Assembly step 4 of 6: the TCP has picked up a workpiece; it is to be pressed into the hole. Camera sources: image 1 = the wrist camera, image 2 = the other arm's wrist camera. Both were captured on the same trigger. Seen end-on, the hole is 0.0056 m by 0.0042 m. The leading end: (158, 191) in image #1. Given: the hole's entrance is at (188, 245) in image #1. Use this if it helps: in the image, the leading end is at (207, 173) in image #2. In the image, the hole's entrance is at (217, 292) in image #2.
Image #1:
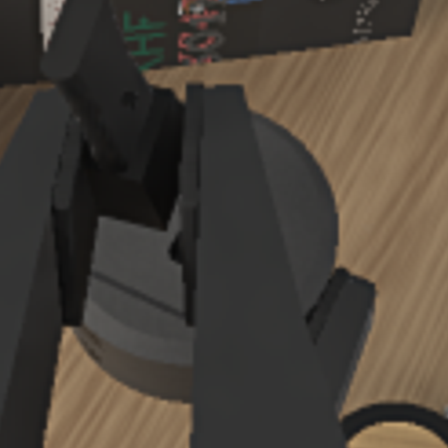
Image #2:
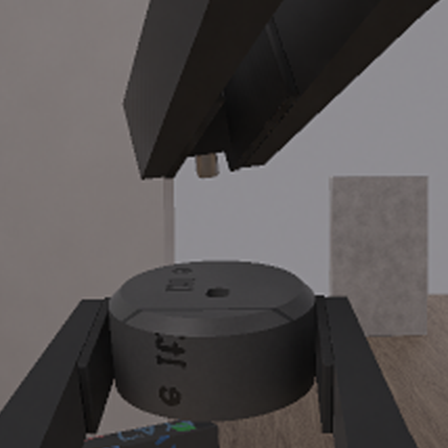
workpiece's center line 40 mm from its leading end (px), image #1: (75, 29)
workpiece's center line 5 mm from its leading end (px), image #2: (204, 146)
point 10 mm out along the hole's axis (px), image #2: (215, 241)
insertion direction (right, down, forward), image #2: [0.02, 0.99, 0.16]
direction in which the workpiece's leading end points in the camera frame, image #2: [0.11, 0.95, 0.28]
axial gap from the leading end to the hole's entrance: 23.4 mm
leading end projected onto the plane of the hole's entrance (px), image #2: (212, 300)
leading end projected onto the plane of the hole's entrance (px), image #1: (168, 270)
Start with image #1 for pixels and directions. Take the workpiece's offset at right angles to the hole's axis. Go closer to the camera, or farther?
Farther.
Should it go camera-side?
No.
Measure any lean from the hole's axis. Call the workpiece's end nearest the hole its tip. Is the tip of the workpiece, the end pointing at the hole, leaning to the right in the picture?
Yes
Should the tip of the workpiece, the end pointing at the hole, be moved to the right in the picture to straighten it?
No
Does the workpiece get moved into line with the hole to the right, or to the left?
right
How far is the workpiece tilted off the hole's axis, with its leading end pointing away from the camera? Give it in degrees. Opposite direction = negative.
3
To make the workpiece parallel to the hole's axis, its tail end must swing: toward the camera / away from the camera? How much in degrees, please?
away, 3°
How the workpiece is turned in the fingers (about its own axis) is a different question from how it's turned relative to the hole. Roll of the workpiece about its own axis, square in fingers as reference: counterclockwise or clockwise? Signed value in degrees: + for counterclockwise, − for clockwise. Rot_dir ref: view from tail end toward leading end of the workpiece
-18
